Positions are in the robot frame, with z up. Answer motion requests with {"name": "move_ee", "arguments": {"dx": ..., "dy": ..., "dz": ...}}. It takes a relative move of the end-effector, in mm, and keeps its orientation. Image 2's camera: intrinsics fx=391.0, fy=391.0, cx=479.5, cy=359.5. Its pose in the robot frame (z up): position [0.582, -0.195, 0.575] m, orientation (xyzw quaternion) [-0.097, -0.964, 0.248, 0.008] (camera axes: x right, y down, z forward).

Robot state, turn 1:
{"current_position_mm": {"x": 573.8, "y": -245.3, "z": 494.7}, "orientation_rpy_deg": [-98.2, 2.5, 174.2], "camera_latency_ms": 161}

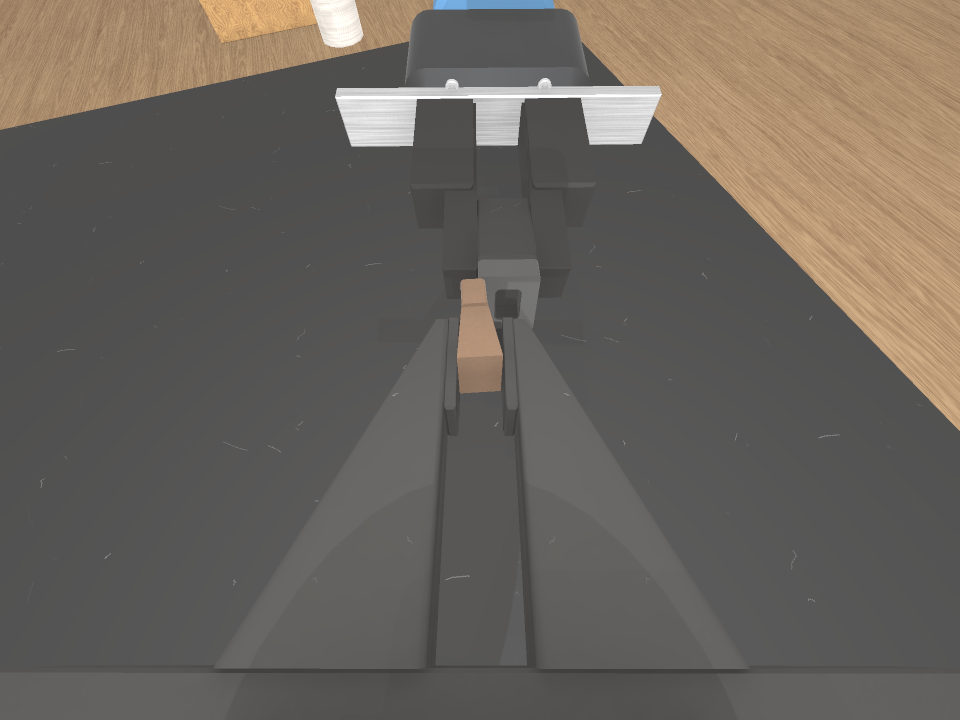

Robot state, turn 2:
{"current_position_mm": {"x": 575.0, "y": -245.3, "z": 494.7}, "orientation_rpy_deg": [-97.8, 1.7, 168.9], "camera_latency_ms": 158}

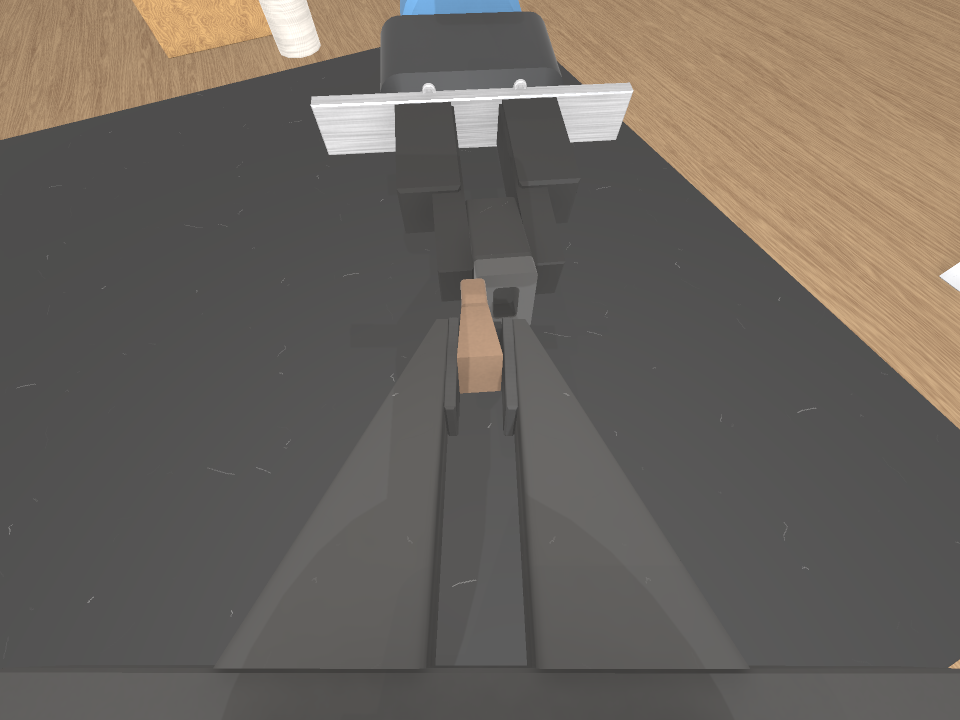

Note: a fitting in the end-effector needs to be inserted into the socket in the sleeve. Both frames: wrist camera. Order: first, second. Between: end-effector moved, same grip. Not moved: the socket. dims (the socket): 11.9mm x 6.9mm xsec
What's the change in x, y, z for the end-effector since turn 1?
{"x": 1.2, "y": 0.0, "z": 0.0}
